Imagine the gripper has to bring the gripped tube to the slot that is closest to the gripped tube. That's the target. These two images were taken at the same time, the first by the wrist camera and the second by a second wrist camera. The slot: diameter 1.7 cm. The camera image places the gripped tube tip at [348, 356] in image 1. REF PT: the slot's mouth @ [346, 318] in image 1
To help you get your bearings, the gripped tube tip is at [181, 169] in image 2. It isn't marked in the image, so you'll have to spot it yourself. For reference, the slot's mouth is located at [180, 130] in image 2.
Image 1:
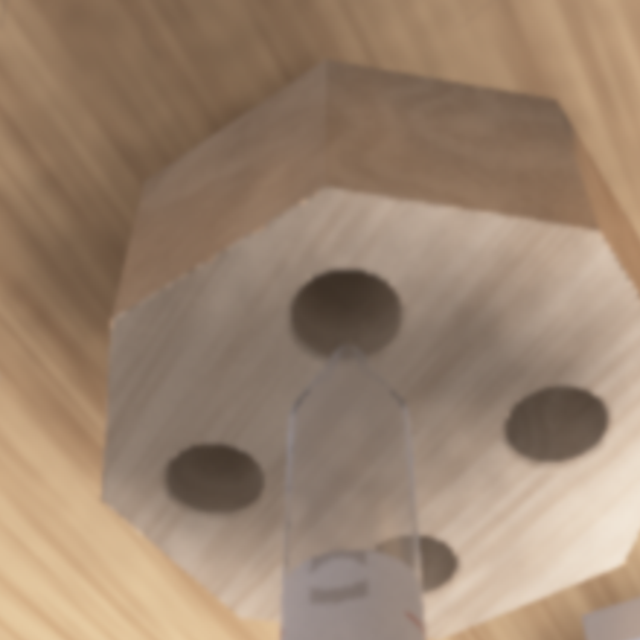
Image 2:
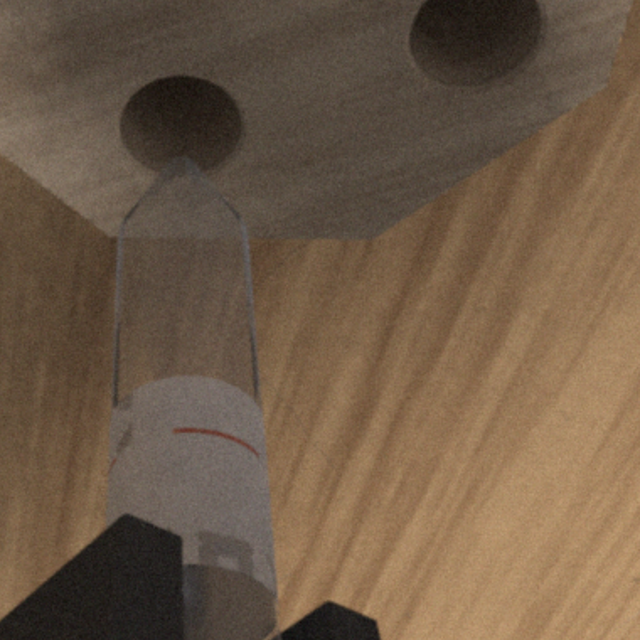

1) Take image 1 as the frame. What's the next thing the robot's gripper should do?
It's lined up and straight, so push it straight in.
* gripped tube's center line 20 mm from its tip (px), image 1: [349, 450]
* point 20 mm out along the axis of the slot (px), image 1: [348, 405]
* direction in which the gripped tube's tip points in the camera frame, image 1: [0.00, -0.67, 0.74]
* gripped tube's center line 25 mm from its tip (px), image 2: [184, 299]
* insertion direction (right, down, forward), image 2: [0.00, -0.67, 0.74]
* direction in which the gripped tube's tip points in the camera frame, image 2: [0.00, -0.67, 0.74]
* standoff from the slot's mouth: 9 mm
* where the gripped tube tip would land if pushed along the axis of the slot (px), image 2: [180, 129]
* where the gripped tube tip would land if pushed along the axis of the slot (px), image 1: [347, 319]
